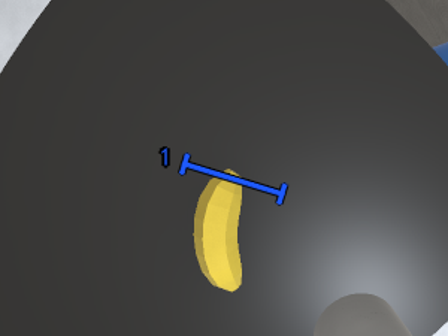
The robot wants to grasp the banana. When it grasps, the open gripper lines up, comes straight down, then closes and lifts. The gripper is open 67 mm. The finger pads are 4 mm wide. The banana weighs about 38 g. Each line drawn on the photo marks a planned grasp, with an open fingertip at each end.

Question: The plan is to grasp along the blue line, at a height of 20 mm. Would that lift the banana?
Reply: No.
